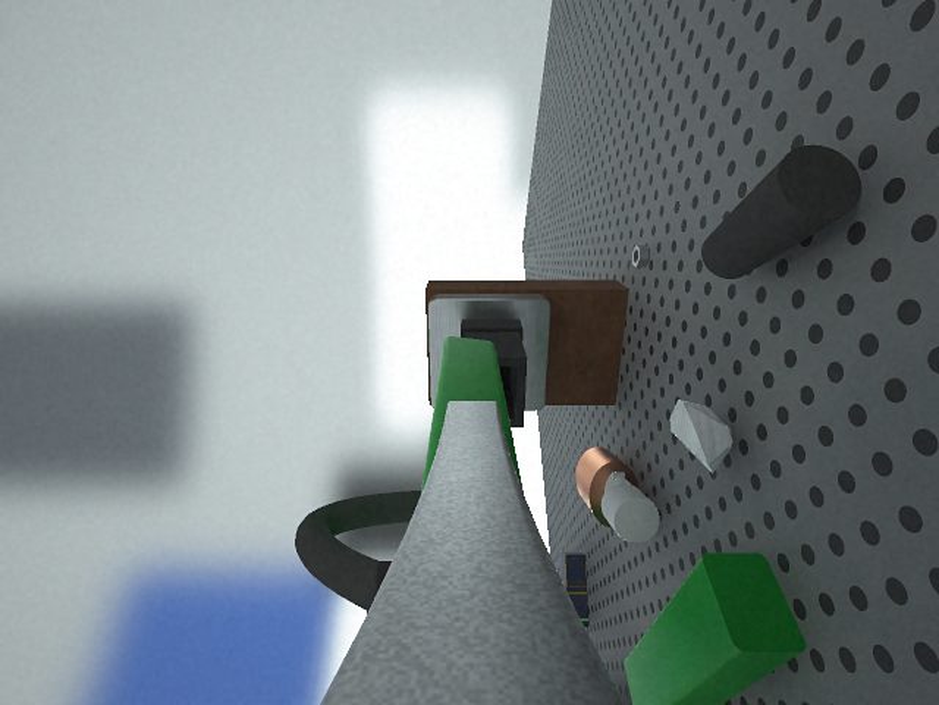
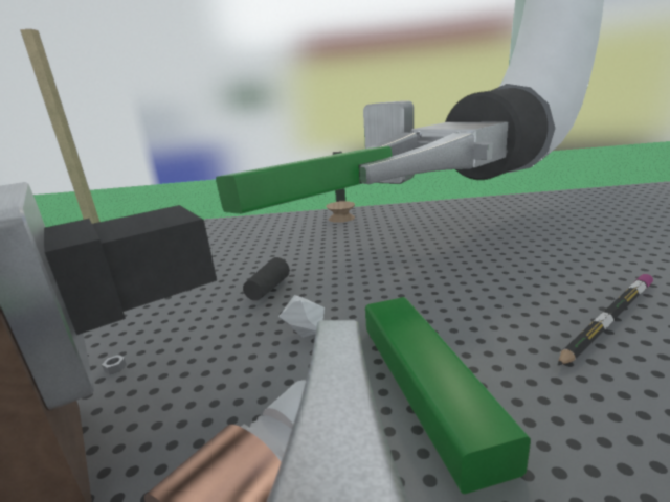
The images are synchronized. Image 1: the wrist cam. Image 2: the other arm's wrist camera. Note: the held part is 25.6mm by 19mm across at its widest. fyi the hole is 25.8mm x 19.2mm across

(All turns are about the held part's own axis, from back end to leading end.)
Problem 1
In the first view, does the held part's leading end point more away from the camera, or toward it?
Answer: away

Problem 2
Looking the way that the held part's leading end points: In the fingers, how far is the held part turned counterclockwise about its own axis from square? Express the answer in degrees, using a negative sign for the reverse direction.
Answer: -7

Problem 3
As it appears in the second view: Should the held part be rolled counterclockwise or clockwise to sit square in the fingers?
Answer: clockwise

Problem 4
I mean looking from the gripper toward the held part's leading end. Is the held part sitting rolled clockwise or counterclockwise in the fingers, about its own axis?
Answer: clockwise
